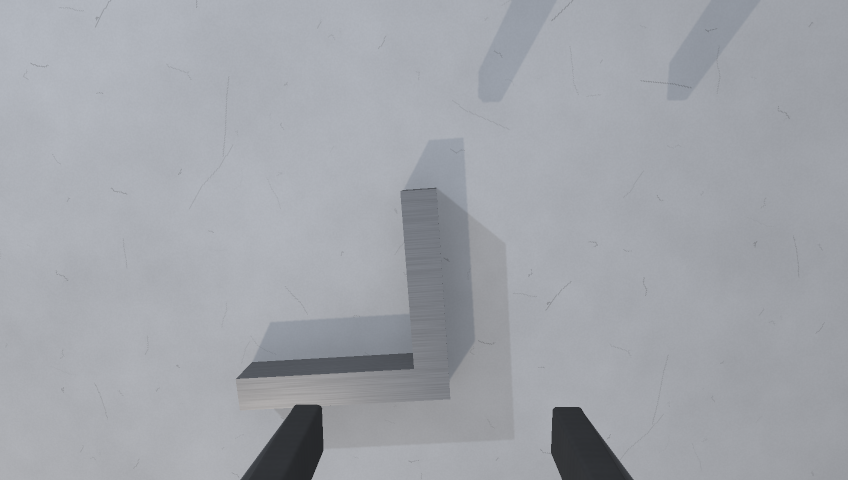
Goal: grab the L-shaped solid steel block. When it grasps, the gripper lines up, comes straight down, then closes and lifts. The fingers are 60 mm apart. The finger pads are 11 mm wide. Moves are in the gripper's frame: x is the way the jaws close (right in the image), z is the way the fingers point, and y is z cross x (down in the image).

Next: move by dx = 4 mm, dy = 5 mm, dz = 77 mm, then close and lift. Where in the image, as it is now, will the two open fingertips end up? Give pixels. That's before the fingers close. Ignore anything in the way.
[375, 340] and [514, 341]

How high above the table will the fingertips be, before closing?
7 mm

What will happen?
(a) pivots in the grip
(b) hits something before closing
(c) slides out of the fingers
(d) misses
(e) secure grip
e

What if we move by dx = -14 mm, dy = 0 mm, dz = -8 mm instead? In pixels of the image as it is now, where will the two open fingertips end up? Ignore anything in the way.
[258, 445] and [500, 448]

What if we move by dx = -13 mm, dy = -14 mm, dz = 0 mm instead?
[273, 378] and [504, 379]

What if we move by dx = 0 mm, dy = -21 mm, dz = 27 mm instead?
[340, 321] and [531, 322]
